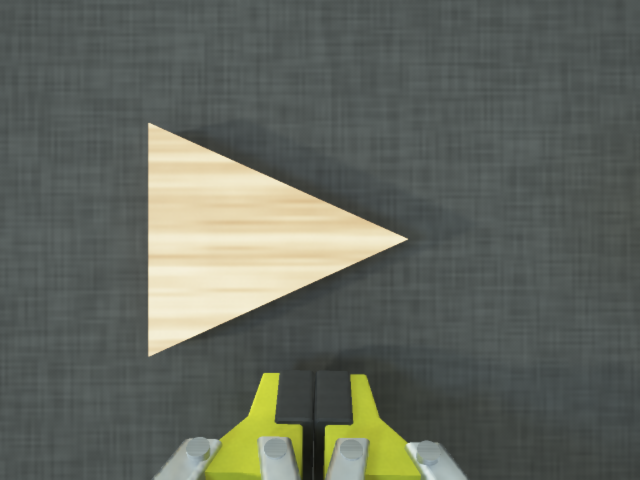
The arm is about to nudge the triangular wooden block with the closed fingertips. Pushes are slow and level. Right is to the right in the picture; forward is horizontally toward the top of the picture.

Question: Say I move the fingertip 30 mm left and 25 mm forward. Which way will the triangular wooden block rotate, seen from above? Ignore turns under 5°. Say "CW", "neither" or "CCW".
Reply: CW

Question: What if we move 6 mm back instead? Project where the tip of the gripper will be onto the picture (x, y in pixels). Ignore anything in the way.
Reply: (314, 430)

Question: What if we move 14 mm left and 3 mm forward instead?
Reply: (257, 392)
